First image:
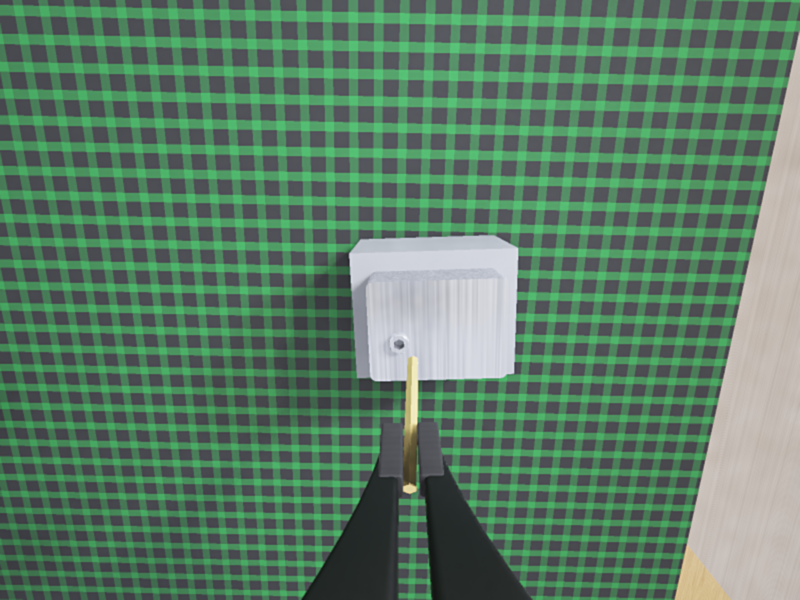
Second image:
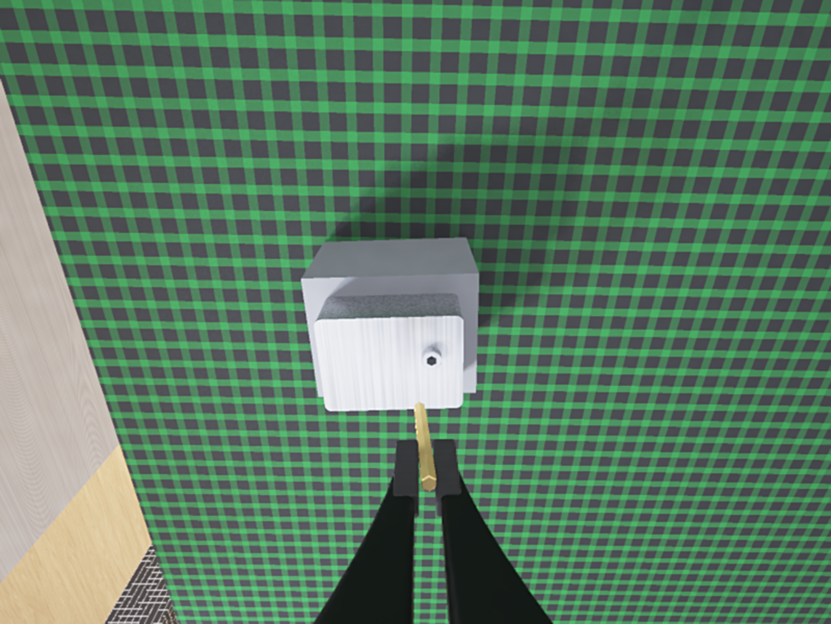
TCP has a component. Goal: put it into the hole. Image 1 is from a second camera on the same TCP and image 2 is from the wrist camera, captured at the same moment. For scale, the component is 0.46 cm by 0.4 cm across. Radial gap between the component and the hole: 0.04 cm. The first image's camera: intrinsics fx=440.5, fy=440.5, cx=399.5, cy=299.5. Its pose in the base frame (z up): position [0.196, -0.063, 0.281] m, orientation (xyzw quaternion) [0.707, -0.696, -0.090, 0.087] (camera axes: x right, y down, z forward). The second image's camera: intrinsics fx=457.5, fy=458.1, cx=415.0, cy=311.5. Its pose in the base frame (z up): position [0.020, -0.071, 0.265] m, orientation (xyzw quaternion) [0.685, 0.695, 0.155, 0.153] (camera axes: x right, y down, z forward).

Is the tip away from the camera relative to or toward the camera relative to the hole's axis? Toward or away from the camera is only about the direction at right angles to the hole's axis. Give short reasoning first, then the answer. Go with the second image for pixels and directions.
The second image: tip at (419, 406), hole at (431, 361)
The first image: tip at (412, 359), hole at (399, 344)
Let g be the gap along the axis, d the offset away from the second image's camera, and s the offset to the right in the second image
s ≈ -5.7 mm
In the second image it looks 17.5 mm out along the axis: 0.52 g + 0.85 d + 0.02 s = 17.5
In the first image it looks 5.9 mm out along the axis: 0.35 g - 0.94 d + 0.06 s = 5.9
Solving: g = 27.8 mm, d = 3.7 mm
Answer: Away
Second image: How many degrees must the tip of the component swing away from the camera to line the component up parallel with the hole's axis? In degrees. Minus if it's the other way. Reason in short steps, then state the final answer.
If it were straight, the component would be seen about 37° from end-on
It's seen about 20° from end-on
Its rear end leans 37 - 20 = 17° toward the camera, so its tip points away from the camera
Answer: -17
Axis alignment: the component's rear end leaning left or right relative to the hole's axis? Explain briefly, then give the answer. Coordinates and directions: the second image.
Tip at (419, 406)
50 mm back along its center line: (427, 469)
If it were straight, that would be at (420, 511)
The difference has a component of 8.1 px right
At about 3.48 px/mm, that's 8.1 / 3.48 = 2.3 mm
Its rear end leans asin(2.3 / 50) = 3° that way, so its tip points left
Answer: Right
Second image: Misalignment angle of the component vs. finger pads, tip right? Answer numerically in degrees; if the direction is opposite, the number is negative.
-3
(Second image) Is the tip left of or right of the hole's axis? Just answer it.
Left
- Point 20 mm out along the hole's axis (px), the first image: (398, 361)
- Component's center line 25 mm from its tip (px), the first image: (411, 405)
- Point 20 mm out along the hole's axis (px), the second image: (433, 387)
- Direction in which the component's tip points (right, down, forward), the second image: [-0.04, -0.15, 0.99]
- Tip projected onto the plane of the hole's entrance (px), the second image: (419, 368)
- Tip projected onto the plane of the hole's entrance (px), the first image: (411, 336)
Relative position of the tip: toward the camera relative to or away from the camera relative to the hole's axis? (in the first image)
Toward
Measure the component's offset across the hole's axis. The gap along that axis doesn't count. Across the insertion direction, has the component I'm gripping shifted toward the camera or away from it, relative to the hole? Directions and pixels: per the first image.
It has shifted toward the camera.
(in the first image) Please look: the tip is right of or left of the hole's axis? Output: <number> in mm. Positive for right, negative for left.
5.6
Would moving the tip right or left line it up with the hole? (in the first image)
Left
